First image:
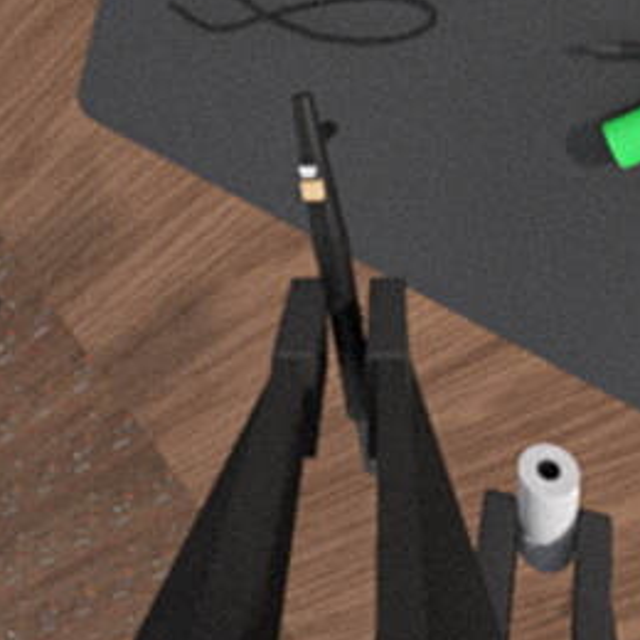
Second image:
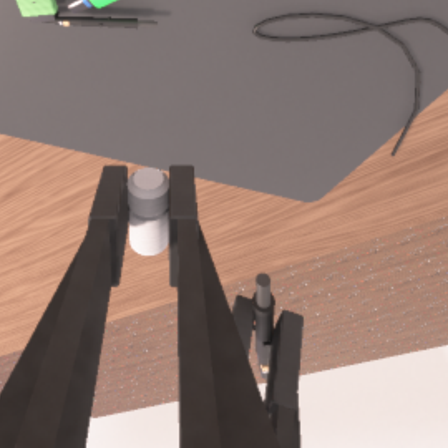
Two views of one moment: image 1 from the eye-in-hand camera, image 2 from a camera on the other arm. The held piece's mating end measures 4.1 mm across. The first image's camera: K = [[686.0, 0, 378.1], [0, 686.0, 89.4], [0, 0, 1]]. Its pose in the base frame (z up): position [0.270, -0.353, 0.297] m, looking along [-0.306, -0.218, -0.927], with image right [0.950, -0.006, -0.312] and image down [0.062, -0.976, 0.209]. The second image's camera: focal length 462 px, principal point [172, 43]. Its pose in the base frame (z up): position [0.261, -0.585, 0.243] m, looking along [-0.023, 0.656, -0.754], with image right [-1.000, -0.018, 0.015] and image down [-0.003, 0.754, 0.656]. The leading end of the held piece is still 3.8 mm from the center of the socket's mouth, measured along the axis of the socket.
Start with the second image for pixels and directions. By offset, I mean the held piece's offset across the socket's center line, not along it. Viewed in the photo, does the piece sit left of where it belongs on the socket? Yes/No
No
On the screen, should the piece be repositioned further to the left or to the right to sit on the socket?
It should be repositioned further to the left.
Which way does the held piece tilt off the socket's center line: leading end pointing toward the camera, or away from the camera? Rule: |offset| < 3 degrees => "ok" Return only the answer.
toward
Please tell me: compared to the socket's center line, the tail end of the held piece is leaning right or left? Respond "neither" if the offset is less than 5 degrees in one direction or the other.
right
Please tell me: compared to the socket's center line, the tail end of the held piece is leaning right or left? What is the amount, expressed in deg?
right, 7 degrees
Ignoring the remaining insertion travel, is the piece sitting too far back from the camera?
No.
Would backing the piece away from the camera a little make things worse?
No
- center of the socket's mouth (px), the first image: [548, 470]
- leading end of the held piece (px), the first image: [374, 467]
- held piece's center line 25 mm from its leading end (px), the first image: [352, 353]
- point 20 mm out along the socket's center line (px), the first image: [552, 394]
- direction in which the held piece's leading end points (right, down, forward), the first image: [0.16, 0.96, 0.22]
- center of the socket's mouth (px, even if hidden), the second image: [149, 238]
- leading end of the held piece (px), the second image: [263, 279]
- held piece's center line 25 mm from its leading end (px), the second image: [264, 317]
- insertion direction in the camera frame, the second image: [0.01, -0.87, -0.49]
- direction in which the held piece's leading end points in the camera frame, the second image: [-0.13, -0.78, -0.61]
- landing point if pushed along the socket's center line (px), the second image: [264, 271]
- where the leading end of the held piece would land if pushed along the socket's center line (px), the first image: [376, 480]
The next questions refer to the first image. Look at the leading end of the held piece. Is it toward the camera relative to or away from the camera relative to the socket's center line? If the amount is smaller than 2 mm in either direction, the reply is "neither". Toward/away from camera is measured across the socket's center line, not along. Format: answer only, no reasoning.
toward
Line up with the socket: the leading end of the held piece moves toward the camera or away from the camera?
away
